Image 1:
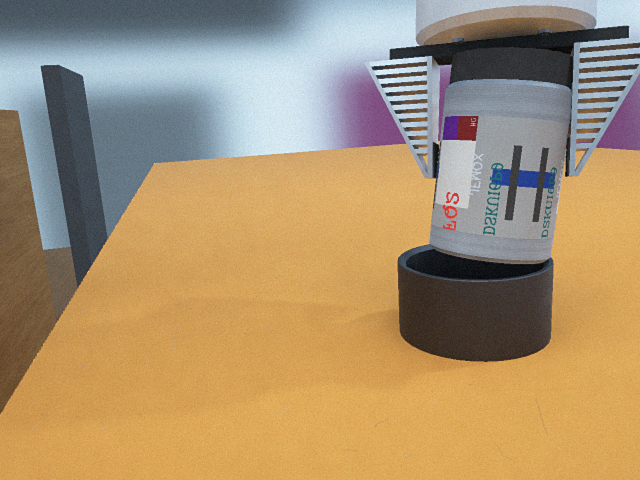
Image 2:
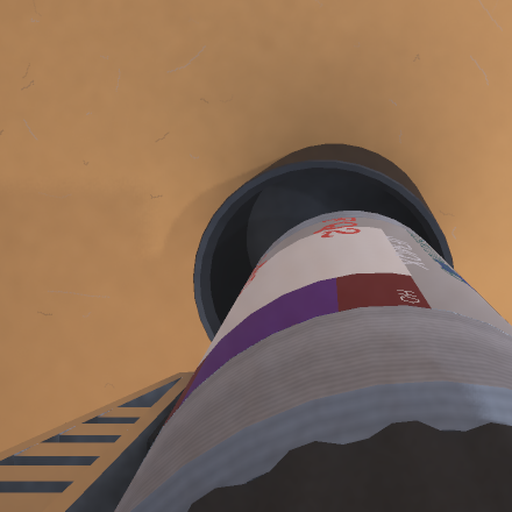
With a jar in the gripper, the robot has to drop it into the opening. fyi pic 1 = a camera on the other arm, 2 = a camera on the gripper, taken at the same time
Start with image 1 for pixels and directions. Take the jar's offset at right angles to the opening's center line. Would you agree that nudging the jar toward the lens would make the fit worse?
Yes

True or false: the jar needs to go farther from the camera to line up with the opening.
True

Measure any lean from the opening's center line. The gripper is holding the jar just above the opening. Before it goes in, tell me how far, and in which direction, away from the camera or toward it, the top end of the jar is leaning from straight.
6 degrees, away from the camera

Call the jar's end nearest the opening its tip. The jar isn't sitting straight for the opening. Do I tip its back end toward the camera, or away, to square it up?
Toward

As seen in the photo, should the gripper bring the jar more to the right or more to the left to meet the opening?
It should bring it more to the left.

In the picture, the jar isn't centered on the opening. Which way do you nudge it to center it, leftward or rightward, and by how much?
Leftward, 6.5 mm

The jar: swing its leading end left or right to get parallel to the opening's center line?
right

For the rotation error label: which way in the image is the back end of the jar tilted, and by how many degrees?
Right, 6°

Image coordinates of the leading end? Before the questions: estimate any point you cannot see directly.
x=487, y=252

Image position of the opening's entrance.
x=472, y=258

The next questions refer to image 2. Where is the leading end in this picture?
x=349, y=311

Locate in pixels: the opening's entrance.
x=324, y=289

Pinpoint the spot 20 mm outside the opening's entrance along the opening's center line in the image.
x=314, y=335

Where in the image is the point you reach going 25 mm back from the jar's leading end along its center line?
x=357, y=367

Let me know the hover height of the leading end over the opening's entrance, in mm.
3.9 mm

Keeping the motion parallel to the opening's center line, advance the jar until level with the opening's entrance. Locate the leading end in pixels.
x=349, y=303

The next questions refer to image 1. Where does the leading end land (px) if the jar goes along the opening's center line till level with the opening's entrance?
x=487, y=260
